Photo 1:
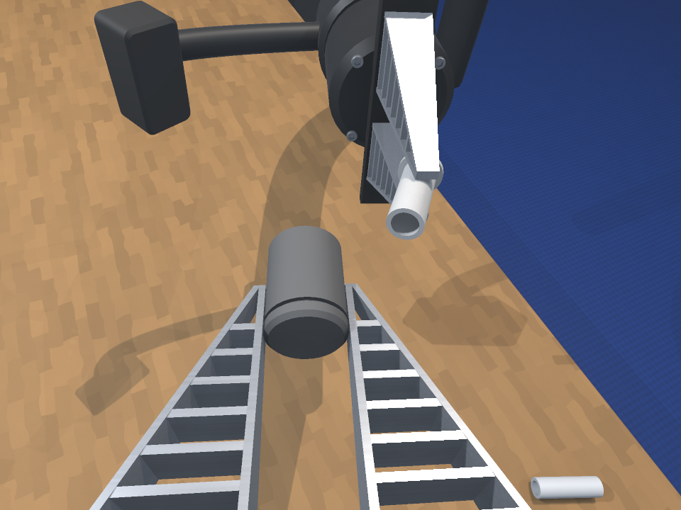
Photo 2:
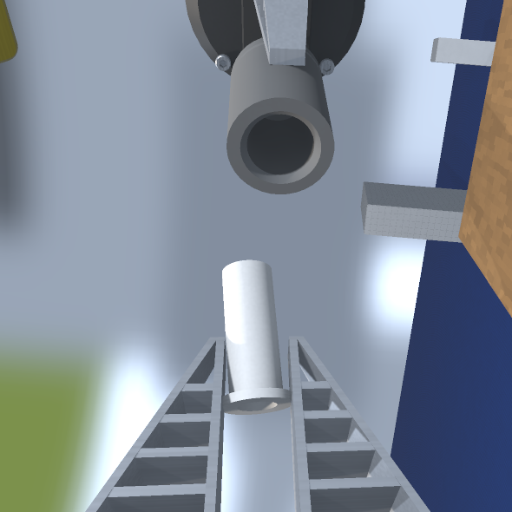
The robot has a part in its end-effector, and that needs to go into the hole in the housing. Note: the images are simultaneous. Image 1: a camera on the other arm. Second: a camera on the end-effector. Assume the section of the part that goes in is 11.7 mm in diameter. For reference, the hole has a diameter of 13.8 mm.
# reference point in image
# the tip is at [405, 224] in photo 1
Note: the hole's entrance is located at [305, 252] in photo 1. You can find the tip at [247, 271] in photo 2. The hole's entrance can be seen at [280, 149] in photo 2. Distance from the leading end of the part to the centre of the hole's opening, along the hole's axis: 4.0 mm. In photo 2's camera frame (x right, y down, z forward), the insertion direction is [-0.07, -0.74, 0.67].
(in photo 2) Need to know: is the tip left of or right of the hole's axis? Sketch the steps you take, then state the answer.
Tip at [247, 271], hole at [280, 149]
Gap along the axis ≈ 4.0 mm
Pushed straight in, it lands at [247, 260]
Its miss has a component of 35.5 px left
Scale that way ≈ 4.5 px/mm
Offset = 35.5 / 4.5 = 7.9 mm
Answer: Left
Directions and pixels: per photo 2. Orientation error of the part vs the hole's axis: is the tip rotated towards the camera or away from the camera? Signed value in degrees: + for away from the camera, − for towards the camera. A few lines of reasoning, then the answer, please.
If it were straight, the part would be seen about 43° from end-on
It's seen about 63° from end-on
Its back end leans 63 - 43 = 20° away from the camera, so its tip points towards the camera
Answer: -20
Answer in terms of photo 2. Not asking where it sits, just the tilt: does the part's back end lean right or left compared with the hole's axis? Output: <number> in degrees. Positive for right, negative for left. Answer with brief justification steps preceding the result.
Tip at [247, 271]
30 mm back along its center line: [256, 395]
If it were straight, that would be at [245, 374]
The difference has a component of 9.2 px right
At about 4.82 px/mm, that's 9.2 / 4.82 = 1.9 mm
Its back end leans asin(1.9 / 30) = 4° that way, so its tip points left
Answer: 4
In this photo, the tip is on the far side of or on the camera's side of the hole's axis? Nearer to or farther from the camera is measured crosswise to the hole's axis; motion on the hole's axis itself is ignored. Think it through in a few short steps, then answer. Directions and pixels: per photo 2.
Photo 2: tip at [247, 271], hole at [280, 149]
Photo 1: tip at [405, 224], hole at [305, 252]
Let g be the gap along the axis, d the offset away from photo 2's camera, and s the offset to the right in photo 2
s ≈ -7.9 mm
In photo 2 it looks 27.3 mm out along the axis: 0.51 g + 0.86 d + 0.06 s = 27.3
In photo 1 it looks 8.0 mm out along the axis: 0.72 g - 0.01 d - 0.7 s = 8.0
Solving: g = 3.8 mm, d = 30.0 mm
Answer: Far side
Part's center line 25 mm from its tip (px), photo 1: [417, 182]
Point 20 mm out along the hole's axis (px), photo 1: [304, 209]
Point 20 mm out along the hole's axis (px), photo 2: [284, 209]
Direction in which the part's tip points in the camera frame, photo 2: [-0.11, -0.92, 0.37]
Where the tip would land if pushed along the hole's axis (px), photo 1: [407, 233]
